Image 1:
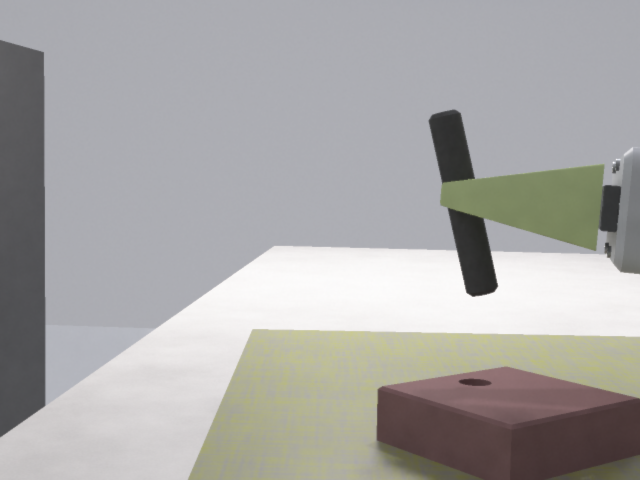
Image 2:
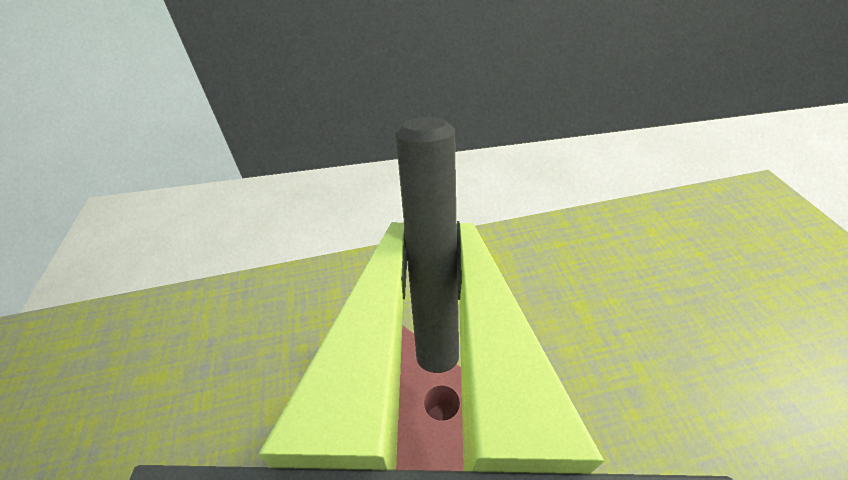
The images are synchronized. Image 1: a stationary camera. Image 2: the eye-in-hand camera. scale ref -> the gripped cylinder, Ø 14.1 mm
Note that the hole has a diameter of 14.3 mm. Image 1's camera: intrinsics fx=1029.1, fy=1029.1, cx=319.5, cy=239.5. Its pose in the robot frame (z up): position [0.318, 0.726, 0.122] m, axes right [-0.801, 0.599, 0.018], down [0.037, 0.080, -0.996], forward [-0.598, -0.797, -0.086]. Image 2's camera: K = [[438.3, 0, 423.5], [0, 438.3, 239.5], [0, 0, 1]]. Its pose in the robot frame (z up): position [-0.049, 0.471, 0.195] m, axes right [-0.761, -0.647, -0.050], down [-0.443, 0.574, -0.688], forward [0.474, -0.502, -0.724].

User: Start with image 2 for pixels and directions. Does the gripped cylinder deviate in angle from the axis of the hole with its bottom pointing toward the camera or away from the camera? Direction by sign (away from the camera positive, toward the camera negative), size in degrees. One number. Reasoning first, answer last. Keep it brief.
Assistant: Bottom at (437, 360)
50 mm back along its center line: (430, 231)
If it were straight, that would be at (432, 261)
The difference has a component of 34.0 px away from the camera
At about 2.83 px/mm, that's 34.0 / 2.83 = 12.0 mm
Its top leans asin(12.0 / 50) = 14° that way, so its bottom points toward the camera
Final answer: -14

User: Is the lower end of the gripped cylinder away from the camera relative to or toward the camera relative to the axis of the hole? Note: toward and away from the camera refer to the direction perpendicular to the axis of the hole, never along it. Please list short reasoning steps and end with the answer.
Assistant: Image 2: bottom at (437, 360), hole at (441, 402)
Image 1: bottom at (483, 294), hole at (475, 382)
Let g be the gap along the axis, d the offset away from image 2's camera, and s the offset to the right in image 2
s ≈ -0.6 mm
In image 2 it looks 13.2 mm out along the axis: 0.39 g + 0.92 d = 13.2
In image 1 it looks 37.7 mm out along the axis: 0.98 g + 0.01 d + 0.22 s = 37.7
Solving: g = 38.6 mm, d = -2.0 mm
Final answer: toward
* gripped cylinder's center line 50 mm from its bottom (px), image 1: (458, 180)
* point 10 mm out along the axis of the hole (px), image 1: (475, 359)
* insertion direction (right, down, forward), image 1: [-0.02, 1.00, 0.09]
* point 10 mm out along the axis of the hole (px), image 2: (441, 391)
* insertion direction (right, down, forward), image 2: [0.05, 0.69, 0.72]
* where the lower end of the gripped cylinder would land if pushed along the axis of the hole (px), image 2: (440, 408)
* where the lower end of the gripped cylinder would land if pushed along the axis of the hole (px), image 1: (480, 382)
